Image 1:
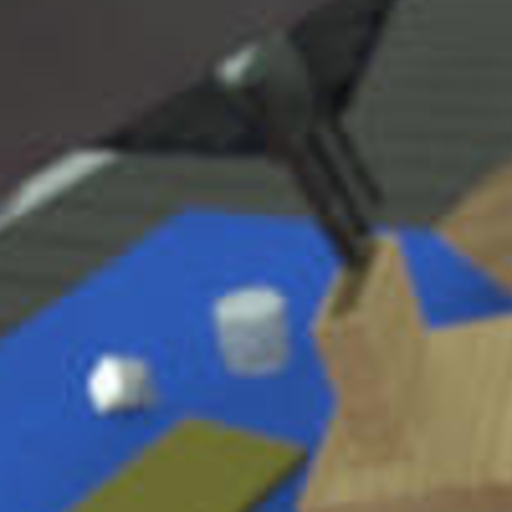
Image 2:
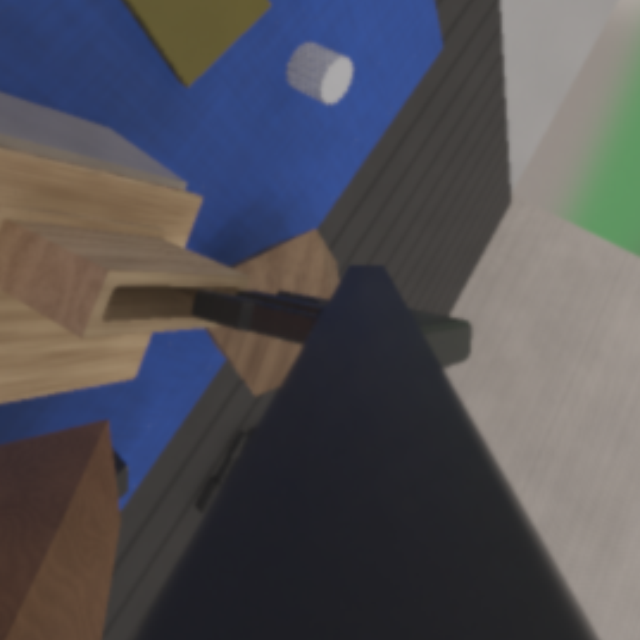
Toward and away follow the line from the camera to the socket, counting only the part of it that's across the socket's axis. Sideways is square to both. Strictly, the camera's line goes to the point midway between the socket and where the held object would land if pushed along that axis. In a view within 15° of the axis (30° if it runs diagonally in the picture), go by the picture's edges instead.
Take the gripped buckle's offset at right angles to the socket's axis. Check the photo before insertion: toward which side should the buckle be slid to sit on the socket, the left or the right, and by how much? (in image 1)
The left, 5 mm
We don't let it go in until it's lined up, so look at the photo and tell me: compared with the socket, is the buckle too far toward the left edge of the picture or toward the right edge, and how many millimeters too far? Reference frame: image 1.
Toward the right edge, 5 mm
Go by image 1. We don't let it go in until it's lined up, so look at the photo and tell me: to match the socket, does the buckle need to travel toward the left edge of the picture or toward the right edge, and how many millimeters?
Toward the left edge, 5 mm
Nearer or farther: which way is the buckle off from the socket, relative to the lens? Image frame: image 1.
Farther
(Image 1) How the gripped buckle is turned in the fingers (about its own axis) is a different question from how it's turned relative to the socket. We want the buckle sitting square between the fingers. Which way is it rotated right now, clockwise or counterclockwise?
Right now it's rotated clockwise, by 19°.
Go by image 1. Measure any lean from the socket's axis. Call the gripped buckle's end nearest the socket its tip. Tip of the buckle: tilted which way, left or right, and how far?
10° to the right
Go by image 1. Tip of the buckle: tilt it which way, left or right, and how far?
10° to the left
